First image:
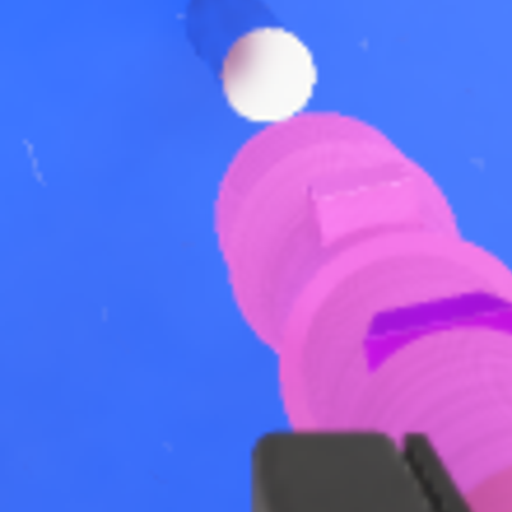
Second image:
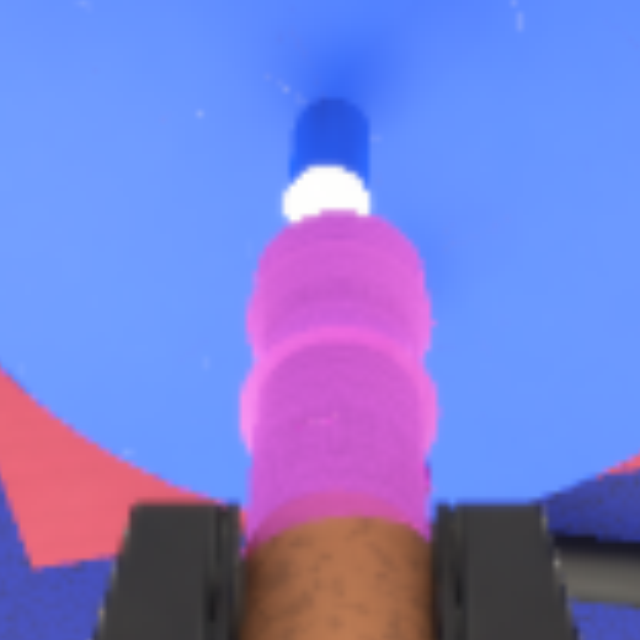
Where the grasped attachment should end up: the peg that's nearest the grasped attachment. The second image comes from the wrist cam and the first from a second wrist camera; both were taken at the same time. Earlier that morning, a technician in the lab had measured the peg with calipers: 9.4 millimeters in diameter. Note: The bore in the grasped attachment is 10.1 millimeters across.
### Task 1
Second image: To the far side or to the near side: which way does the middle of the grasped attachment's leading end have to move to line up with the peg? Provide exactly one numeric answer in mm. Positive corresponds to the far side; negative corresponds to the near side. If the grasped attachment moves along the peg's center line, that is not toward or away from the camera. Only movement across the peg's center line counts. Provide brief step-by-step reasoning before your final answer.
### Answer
The second image: leading end at [340, 285], peg at [327, 206]
The first image: leading end at [318, 215], peg at [267, 75]
Let g be the gap along the axis, d the offset away from the second image's camera, and s the offset to the right in the second image
s ≈ 1.9 mm
In the second image it looks 7.9 mm out along the axis: 0.43 g + 0.9 d - 0.01 s = 7.9
In the first image it looks 11.1 mm out along the axis: 0.36 g - 0.69 d - 0.63 s = 11.1
Solving: g = 26.6 mm, d = -3.9 mm
=> 3.9
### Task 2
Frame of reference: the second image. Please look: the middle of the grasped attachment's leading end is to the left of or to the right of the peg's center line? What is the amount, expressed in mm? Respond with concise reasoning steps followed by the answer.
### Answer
Leading end at [340, 285], peg at [327, 206]
Gap along the axis ≈ 26.8 mm
Pushed straight on, it lands at [345, 176]
Its miss has a component of 16.8 px right
Scale that way ≈ 8.82 px/mm
Offset = 16.8 / 8.82 = 1.9 mm
=> 1.9 mm right
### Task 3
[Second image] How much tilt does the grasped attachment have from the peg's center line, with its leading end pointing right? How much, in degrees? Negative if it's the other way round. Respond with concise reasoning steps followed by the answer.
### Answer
Leading end at [340, 285]
50 mm back along its center line: [337, 562]
If it were straight, that would be at [325, 565]
The difference has a component of 11.6 px right
At about 12.13 px/mm, that's 11.6 / 12.13 = 1.0 mm
Its tail end leans asin(1.0 / 50) = 1° that way, so its leading end points left
=> -1
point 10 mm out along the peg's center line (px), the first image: [292, 106]
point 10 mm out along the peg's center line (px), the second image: [324, 245]
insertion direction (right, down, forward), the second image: [0.02, -0.57, 0.82]
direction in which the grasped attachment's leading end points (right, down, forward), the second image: [0.00, -0.56, 0.83]
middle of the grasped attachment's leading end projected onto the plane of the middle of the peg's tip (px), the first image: [246, 112]
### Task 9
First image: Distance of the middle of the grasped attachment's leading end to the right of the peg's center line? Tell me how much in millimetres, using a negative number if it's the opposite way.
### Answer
-2.2
